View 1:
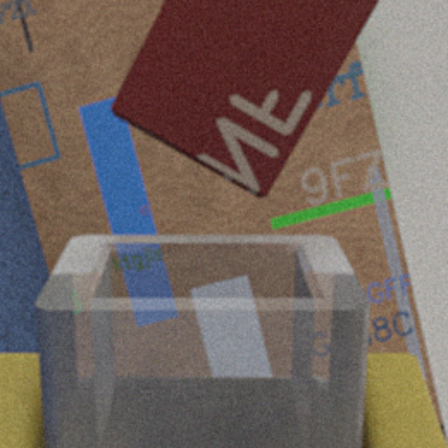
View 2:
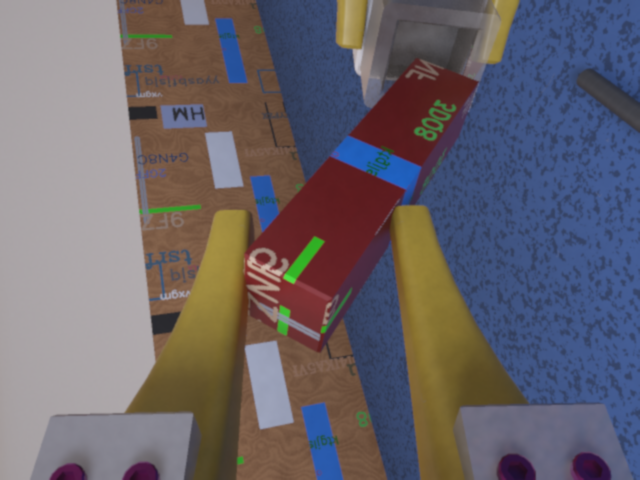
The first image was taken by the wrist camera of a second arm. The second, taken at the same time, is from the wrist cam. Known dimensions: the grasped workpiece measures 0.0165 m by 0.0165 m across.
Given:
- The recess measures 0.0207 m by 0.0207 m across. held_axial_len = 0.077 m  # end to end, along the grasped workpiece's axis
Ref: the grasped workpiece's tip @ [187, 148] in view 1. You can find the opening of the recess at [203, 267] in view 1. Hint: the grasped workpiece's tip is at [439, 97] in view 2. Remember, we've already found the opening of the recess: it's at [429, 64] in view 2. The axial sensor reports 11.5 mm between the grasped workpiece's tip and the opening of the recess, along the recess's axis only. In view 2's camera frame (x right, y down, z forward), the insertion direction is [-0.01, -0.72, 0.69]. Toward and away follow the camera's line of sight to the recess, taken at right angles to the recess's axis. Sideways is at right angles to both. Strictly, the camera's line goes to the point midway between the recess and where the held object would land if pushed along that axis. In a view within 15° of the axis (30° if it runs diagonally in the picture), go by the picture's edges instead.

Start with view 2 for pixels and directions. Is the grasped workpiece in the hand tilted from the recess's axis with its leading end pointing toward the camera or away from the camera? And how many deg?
Away, 13°

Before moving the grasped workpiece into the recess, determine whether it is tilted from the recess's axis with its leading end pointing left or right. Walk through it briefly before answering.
Leading end at [439, 97]
50 mm back along its center line: [353, 212]
If it were straight, that would be at [479, 239]
The difference has a component of 113.1 px left
At about 5.12 px/mm, that's 113.1 / 5.12 = 22.1 mm
Its back end leans asin(22.1 / 50) = 26° that way, so its leading end points right
Answer: Right

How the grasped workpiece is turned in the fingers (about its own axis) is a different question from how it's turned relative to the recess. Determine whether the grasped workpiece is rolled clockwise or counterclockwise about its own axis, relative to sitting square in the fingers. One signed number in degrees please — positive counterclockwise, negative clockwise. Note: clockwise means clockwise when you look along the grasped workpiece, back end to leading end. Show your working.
Across its leading end, its midline runs from [411, 86] to [467, 108]
Square in the fingers, that would run from [410, 90] to [468, 103]
So it's rolled about 9° clockwise
Answer: -9

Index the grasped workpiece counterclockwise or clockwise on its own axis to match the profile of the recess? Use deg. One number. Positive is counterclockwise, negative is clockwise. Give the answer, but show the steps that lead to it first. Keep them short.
Across its leading end, its midline runs from [411, 86] to [467, 108]
Matched to the recess, that would run from [411, 86] to [467, 108]
So it's rolled about 0°
Answer: 0

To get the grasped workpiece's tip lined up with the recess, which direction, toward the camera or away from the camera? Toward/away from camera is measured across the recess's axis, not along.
Toward

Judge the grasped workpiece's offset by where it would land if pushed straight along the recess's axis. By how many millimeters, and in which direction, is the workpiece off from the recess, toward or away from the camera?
3.0 mm away from the camera
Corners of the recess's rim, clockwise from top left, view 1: [110, 244], [296, 244], [315, 295], [90, 295]
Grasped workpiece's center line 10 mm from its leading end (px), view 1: [237, 55]
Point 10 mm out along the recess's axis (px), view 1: [203, 167]
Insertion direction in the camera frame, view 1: [0.00, 0.93, 0.38]
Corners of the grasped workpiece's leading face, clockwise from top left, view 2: [418, 59], [477, 81], [458, 132], [404, 110]
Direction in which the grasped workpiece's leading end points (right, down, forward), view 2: [0.48, -0.61, 0.63]
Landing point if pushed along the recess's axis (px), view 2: [432, 73]
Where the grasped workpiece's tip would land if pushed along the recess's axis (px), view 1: [188, 261]

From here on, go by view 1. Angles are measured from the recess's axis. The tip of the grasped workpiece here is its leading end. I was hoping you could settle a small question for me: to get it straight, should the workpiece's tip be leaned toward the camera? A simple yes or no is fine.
No

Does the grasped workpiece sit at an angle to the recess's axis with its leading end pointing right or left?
Left
